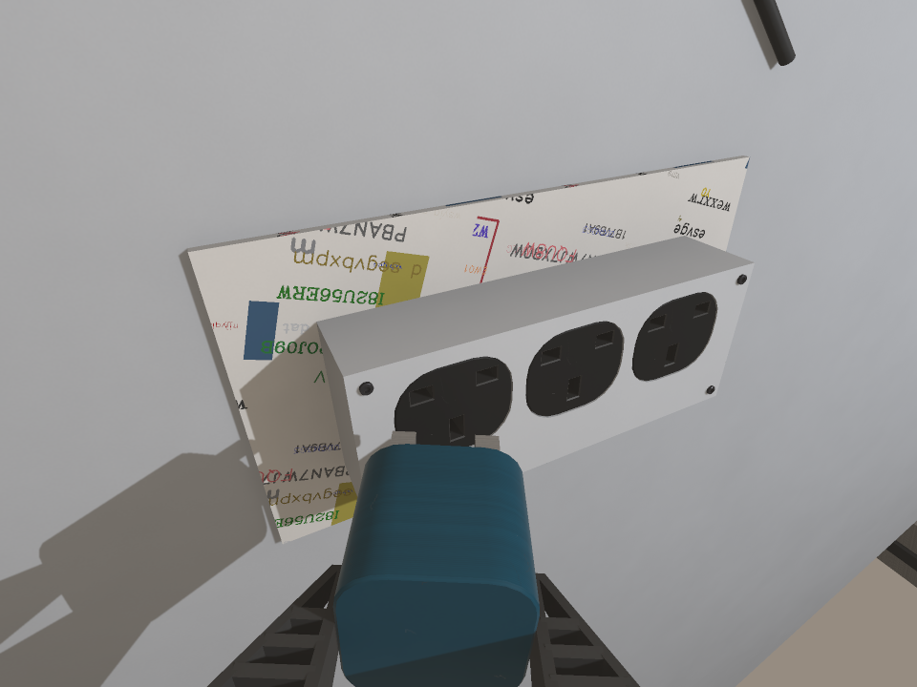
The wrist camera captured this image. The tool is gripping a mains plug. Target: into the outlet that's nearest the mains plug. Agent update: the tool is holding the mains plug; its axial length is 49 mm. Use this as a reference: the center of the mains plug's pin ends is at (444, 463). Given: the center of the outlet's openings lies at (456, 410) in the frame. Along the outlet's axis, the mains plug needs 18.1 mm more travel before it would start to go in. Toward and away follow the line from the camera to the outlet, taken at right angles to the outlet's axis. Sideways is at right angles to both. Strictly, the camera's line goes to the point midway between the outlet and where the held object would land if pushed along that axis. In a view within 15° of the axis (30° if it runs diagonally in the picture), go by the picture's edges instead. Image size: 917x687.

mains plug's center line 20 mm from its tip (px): (441, 523)
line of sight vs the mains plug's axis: 45.2 degrees
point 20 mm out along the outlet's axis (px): (486, 450)
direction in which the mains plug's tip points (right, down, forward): [0.01, -0.52, 0.86]
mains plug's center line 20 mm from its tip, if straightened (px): (477, 515)
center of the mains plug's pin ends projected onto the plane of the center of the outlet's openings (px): (420, 425)

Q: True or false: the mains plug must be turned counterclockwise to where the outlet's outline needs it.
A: True

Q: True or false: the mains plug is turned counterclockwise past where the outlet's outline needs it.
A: False

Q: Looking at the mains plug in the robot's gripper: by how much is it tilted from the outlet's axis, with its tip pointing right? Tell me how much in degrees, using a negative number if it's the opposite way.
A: 23.9

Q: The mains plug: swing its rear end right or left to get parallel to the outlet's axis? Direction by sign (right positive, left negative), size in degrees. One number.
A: 23.9
